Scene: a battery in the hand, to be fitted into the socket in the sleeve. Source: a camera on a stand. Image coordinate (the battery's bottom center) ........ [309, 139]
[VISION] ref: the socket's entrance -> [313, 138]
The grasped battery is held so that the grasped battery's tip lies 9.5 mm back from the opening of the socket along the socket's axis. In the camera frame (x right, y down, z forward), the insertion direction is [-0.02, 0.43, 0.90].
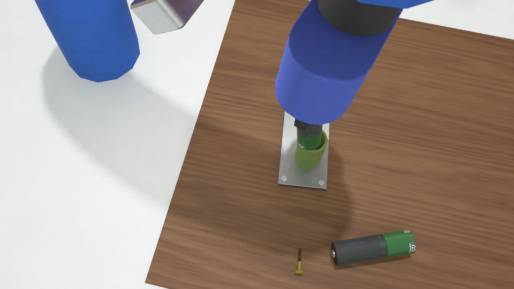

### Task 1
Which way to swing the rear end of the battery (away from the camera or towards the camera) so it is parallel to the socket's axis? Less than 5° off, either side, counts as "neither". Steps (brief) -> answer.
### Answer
If it were straight, the battery would be seen about 27° from end-on
It's seen about 24° from end-on
Its rear end leans 27 - 24 = 3° towards the camera, so its bottom points away from the camera
=> neither
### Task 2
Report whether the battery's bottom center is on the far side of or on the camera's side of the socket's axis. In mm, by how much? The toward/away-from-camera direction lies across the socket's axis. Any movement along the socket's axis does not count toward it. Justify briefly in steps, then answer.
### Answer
Bottom at [309, 139], socket at [313, 138]
Gap along the axis ≈ 9.5 mm
Pushed straight in, it lands at [307, 144]
Its miss has a component of 6.4 px towards the camera
Scale that way ≈ 1.01 px/mm
Offset = 6.4 / 1.01 = 6.3 mm
=> 6.3 mm to the camera's side
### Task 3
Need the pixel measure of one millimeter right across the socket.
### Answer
1.1
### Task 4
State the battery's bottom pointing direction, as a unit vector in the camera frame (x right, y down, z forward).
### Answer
[0.09, 0.41, 0.91]
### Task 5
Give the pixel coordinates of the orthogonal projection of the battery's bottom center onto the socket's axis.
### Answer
[314, 134]
